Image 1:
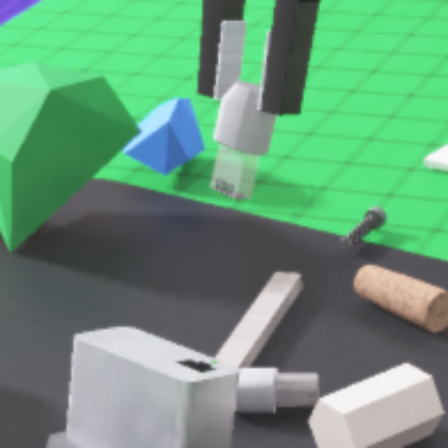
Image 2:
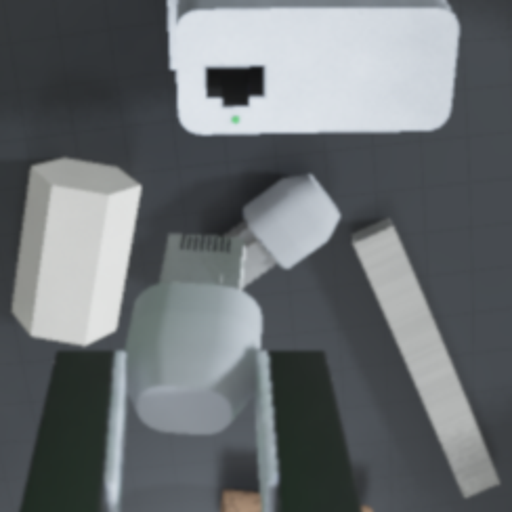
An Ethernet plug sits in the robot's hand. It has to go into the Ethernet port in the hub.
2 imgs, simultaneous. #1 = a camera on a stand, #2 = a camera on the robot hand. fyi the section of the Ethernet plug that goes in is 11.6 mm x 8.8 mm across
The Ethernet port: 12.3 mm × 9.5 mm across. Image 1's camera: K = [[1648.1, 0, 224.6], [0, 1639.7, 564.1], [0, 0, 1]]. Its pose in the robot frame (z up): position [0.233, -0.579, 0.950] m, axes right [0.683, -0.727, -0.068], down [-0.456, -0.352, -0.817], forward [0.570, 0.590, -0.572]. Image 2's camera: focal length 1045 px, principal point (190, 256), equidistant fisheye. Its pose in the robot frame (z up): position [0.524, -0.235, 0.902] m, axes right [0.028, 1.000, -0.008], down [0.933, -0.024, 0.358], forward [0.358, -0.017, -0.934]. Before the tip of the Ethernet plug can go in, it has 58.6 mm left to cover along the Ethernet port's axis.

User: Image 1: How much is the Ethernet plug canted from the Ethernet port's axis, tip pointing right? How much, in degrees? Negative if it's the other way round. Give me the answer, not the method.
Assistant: -6
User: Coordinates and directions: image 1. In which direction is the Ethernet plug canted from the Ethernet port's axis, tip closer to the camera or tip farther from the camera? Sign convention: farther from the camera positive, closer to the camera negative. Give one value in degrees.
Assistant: 2
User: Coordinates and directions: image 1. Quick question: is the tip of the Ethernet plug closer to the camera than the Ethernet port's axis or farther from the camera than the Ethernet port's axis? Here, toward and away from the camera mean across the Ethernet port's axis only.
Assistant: closer
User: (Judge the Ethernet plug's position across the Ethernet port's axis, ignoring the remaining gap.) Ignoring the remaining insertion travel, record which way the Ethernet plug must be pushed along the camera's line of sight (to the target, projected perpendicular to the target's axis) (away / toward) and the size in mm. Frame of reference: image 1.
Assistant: Away, 4.6 mm
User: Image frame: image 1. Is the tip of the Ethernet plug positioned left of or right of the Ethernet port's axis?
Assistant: right
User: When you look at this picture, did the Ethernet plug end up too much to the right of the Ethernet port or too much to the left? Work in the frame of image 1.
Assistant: right
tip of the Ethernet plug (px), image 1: (230, 193)
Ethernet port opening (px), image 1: (195, 366)
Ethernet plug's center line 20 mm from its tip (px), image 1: (244, 130)
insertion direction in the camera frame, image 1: [-0.11, 0.91, 0.40]
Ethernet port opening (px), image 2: (235, 81)
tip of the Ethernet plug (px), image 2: (206, 251)
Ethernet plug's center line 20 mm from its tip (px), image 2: (194, 340)
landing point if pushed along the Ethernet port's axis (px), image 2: (203, 81)
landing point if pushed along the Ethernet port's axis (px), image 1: (209, 371)
